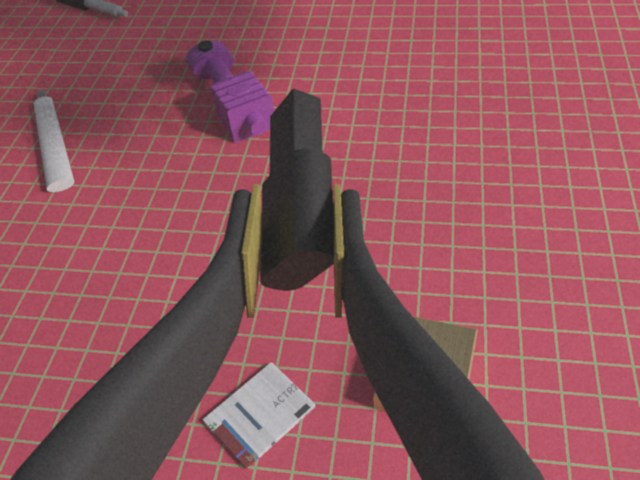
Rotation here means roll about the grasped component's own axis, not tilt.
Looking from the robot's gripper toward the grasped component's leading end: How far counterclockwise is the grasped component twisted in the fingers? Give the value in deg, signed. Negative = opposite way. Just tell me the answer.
-30.7

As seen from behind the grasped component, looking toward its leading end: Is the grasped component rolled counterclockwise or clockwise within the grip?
clockwise
